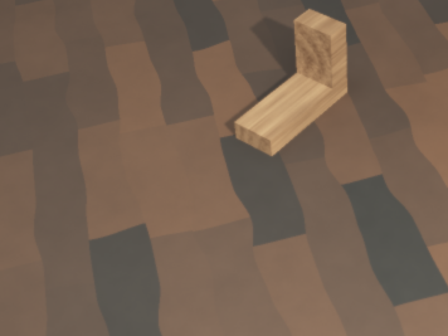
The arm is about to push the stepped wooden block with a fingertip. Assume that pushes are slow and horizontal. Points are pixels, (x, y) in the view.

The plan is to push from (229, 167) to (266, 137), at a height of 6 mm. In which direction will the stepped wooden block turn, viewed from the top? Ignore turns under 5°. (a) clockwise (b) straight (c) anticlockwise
b
